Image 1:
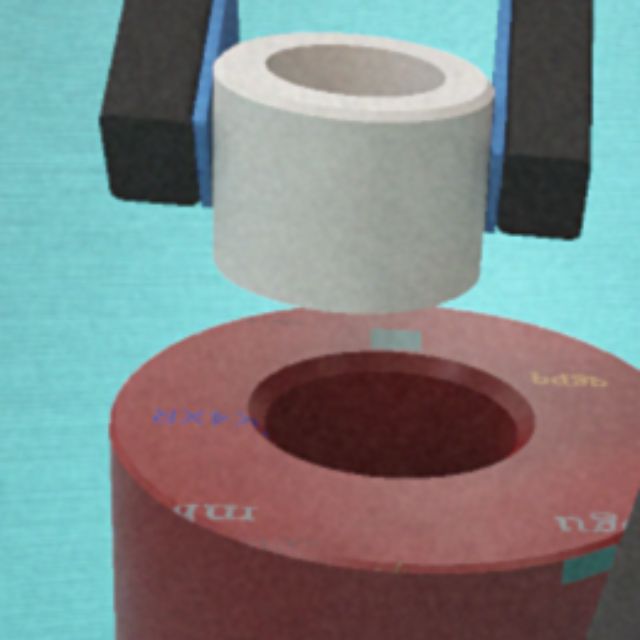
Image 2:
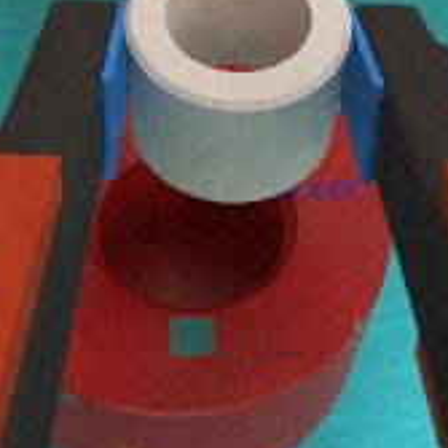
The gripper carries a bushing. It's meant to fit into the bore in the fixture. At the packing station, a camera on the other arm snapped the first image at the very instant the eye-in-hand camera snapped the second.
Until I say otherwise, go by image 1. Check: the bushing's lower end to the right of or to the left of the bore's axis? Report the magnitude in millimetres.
Left, 6.0 mm
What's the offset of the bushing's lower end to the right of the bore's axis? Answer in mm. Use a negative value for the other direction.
-6.0
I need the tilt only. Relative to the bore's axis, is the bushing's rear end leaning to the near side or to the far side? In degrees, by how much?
0°
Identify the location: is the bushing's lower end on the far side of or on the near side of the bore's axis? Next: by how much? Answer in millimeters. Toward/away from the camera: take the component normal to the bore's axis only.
Near side, 4.7 mm
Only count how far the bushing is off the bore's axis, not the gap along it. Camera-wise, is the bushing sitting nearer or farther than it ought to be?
nearer
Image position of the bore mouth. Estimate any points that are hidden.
[393, 411]
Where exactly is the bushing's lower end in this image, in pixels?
[349, 261]
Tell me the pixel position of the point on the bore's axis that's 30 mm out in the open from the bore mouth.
[406, 179]
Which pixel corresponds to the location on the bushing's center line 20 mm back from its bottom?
[355, 91]
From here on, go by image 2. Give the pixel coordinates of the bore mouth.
[190, 217]
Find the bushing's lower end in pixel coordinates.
[232, 115]
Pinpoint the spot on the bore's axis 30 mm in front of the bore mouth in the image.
[192, 106]
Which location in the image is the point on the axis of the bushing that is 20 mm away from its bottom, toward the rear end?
[237, 26]
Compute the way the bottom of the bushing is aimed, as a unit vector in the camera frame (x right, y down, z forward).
[0.04, 0.66, 0.75]
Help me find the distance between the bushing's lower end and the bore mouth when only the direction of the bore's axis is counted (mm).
21.3 mm
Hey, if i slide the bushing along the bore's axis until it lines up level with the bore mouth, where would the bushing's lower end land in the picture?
[226, 192]
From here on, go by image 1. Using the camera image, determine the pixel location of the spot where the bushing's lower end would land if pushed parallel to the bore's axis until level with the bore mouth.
[342, 425]
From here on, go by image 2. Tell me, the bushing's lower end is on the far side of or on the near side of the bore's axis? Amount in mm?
Far side, 5.1 mm
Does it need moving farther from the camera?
No.
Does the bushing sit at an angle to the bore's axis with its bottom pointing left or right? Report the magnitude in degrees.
0°
